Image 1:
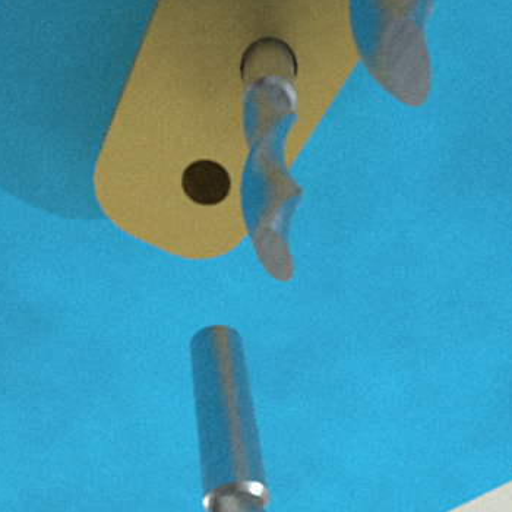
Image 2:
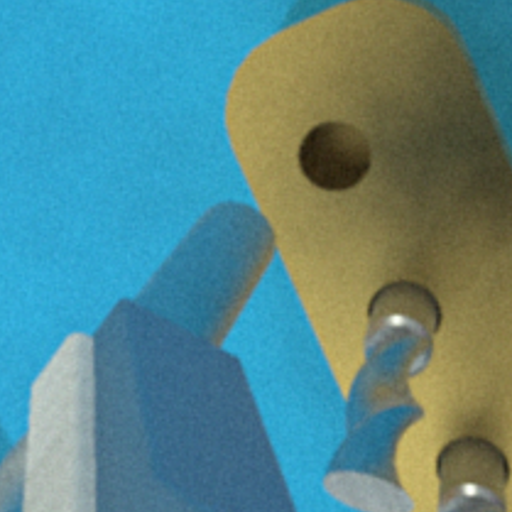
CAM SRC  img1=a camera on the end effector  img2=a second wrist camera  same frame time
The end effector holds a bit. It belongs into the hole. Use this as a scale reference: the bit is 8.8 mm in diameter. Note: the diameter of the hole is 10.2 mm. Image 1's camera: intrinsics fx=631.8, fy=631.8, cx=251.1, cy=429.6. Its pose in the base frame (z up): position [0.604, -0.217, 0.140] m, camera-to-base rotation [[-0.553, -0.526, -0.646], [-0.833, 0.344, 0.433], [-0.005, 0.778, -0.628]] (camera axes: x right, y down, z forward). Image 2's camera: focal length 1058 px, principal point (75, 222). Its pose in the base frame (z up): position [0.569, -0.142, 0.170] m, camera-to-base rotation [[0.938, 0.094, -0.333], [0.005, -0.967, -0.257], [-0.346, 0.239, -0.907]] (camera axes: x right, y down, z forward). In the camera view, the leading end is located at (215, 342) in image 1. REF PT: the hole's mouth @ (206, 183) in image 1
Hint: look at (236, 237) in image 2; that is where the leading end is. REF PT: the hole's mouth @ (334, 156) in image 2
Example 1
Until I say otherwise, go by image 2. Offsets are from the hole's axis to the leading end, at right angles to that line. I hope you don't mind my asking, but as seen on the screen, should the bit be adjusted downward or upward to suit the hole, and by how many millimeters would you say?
Upward, 1 mm
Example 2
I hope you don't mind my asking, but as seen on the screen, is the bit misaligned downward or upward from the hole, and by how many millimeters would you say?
Downward, 1 mm
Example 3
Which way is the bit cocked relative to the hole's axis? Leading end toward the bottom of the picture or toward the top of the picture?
up
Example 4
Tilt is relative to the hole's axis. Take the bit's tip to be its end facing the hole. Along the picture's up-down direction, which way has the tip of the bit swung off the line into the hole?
Upward
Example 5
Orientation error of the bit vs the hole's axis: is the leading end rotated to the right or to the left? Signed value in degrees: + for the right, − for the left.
2.6
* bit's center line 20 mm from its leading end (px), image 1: (227, 433)
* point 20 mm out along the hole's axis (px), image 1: (200, 241)
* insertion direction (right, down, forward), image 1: [0.01, -0.78, 0.63]
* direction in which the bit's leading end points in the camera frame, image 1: [-0.12, -0.75, 0.65]
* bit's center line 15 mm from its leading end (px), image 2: (196, 295)
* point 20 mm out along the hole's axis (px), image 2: (314, 185)
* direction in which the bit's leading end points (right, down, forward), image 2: [0.38, -0.35, 0.85]
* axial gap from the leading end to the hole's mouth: 43 mm
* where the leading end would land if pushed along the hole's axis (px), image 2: (299, 161)
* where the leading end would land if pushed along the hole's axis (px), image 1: (224, 198)
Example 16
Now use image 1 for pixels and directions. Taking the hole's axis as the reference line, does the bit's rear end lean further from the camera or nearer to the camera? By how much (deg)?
2.7 deg nearer
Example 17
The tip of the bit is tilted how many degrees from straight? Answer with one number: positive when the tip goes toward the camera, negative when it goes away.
-2.7°
